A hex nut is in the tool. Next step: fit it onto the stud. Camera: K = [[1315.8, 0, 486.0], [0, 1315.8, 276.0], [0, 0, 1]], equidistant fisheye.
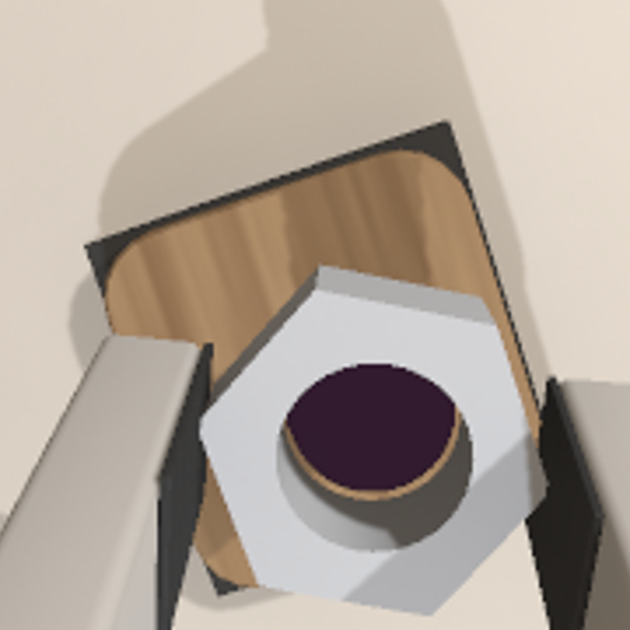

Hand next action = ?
It's lined up and straight, so guide it straight on.
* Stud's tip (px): (372, 414)
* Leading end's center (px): (372, 416)
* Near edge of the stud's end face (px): (367, 338)
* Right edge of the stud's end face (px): (450, 410)
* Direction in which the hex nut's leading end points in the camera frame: [-0.10, -0.16, 0.98]
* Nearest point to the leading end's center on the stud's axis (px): (372, 416)
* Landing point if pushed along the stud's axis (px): (372, 414)
